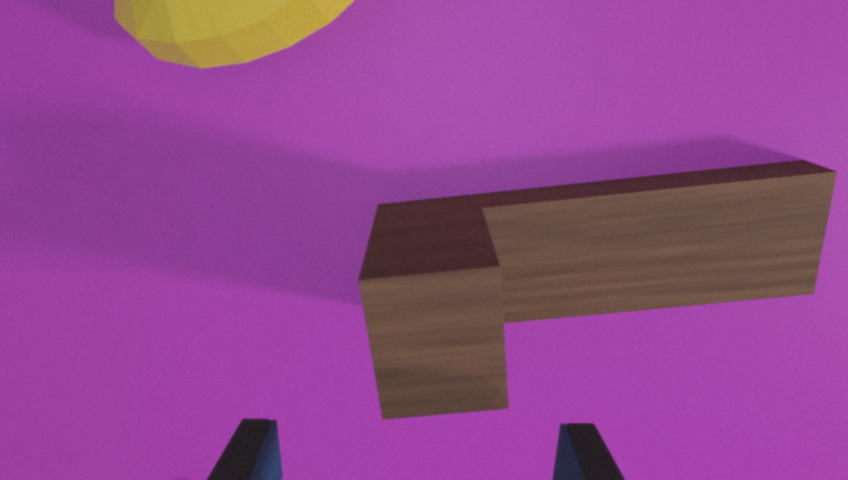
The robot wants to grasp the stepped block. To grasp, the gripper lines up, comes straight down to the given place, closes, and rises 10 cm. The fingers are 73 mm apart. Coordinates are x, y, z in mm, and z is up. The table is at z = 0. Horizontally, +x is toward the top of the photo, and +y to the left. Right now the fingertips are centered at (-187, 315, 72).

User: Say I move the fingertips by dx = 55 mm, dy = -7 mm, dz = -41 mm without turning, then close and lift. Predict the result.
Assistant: A finger catches its edge, and pushes it aside.

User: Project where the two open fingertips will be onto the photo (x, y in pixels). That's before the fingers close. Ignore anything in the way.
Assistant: (320, 203) and (566, 207)

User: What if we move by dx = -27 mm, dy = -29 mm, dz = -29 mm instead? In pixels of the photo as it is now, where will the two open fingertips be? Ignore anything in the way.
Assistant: (398, 447) and (616, 450)
